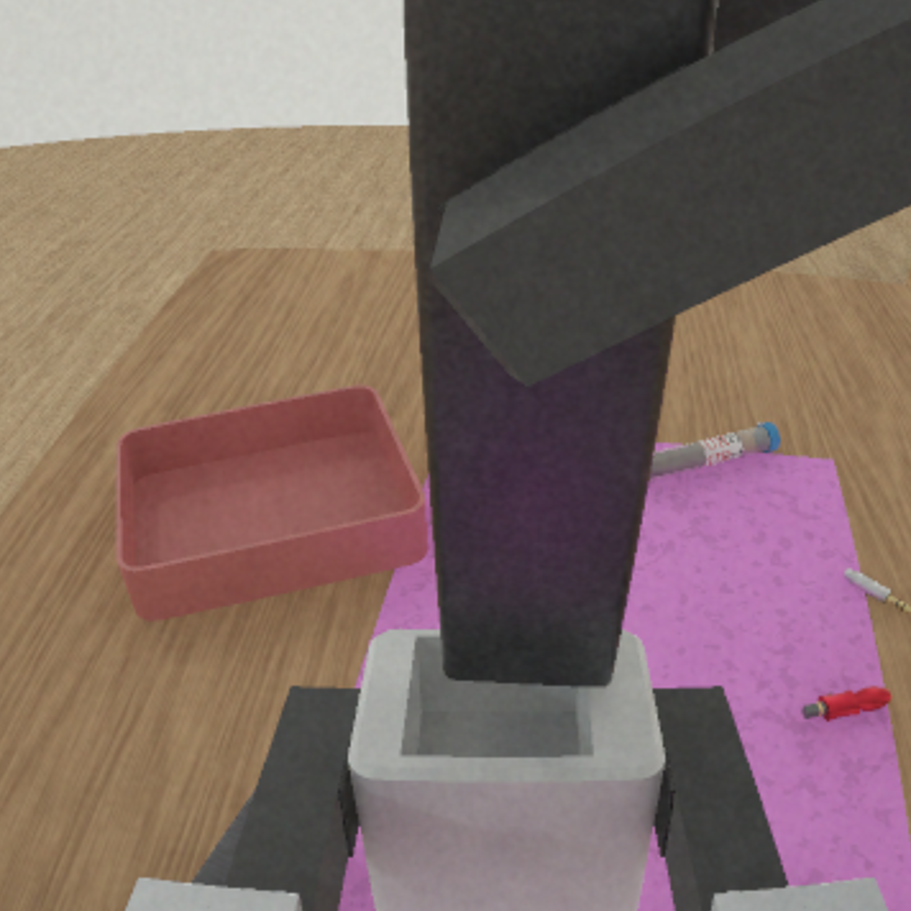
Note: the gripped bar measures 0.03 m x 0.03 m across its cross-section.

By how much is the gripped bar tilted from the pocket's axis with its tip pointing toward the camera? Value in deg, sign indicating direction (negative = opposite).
-16
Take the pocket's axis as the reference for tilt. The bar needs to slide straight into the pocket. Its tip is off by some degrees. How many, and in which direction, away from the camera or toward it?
16 degrees, away from the camera.
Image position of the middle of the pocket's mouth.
(497, 692)
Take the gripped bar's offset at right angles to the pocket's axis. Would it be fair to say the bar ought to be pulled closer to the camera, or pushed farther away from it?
pulled
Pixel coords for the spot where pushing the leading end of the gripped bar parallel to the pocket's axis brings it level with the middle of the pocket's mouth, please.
(530, 640)
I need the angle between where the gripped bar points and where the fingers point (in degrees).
55°
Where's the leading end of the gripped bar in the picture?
(530, 616)
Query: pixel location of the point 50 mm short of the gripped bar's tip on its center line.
(541, 408)
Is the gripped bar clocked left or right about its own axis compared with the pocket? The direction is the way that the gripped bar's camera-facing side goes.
Left
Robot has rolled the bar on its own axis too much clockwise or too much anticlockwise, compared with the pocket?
clockwise
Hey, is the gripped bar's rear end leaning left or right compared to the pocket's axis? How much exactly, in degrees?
Right, 1°
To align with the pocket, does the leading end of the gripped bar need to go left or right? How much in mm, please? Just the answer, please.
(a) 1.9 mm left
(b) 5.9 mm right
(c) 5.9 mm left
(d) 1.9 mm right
c
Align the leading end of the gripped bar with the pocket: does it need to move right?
No
